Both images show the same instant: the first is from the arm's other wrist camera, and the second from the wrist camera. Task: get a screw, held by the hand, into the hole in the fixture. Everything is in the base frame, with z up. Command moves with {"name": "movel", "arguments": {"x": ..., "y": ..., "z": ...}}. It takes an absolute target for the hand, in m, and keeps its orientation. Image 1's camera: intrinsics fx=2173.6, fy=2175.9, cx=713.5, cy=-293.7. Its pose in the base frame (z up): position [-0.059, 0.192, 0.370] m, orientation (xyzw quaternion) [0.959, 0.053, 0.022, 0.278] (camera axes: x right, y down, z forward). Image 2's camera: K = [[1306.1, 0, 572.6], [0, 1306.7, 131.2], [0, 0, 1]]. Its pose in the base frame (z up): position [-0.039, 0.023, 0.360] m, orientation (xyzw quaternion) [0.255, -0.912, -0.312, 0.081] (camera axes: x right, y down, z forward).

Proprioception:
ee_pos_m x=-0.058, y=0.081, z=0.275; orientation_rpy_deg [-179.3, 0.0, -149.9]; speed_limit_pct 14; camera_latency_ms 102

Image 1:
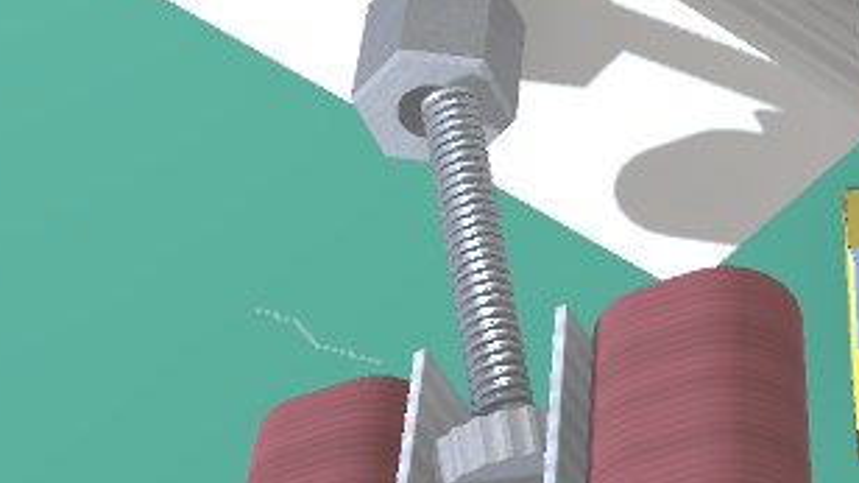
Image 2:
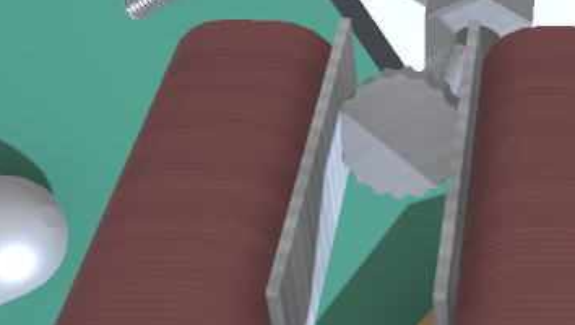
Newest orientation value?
[-179.3, 0.0, -149.9]

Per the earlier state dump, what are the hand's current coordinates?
x=-0.058, y=0.081, z=0.275

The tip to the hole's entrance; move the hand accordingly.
{"name": "movel", "arguments": {"x": -0.059, "y": 0.079, "z": 0.274}}
